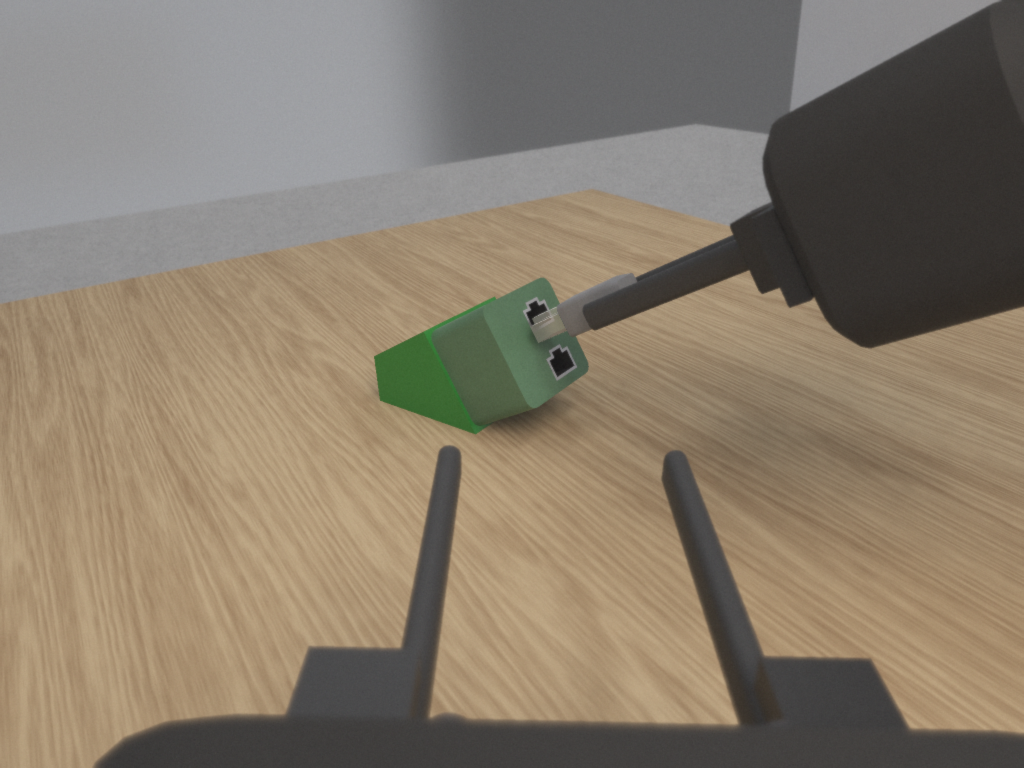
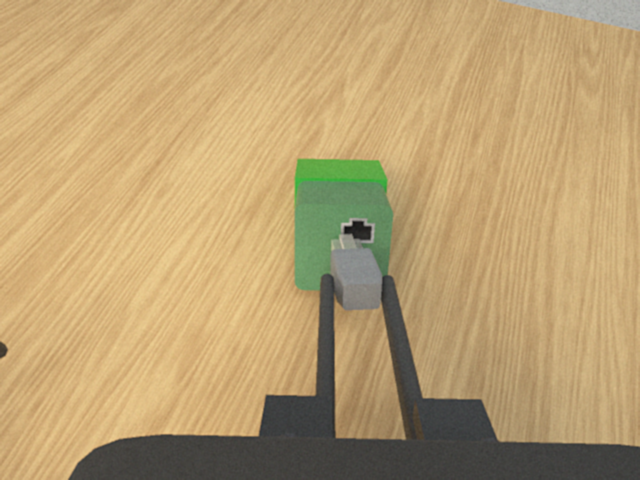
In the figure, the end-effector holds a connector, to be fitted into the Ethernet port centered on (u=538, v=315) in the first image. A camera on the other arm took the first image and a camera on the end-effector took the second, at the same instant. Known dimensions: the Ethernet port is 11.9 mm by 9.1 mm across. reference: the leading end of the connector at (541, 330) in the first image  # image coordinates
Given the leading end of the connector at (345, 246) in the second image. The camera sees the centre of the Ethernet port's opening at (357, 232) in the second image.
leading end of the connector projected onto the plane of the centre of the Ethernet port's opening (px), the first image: (536, 332)
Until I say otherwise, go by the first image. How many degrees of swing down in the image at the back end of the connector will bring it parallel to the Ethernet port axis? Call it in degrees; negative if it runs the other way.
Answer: +1
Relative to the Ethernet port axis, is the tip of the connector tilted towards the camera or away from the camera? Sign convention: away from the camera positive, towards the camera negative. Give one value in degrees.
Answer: -5
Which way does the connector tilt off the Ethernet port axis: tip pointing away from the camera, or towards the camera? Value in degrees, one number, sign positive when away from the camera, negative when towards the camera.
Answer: -5
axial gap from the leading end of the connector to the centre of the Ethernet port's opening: 0.27 cm
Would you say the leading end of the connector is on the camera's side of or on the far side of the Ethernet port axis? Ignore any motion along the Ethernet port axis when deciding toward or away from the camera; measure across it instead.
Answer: camera's side
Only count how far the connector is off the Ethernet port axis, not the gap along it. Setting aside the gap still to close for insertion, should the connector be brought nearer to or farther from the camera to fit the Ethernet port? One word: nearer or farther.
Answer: farther
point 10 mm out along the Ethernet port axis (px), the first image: (557, 307)
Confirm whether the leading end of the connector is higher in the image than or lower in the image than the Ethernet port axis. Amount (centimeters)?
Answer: lower, 0.53 cm
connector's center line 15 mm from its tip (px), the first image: (572, 316)
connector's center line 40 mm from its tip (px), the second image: (361, 296)
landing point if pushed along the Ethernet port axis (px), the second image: (344, 243)
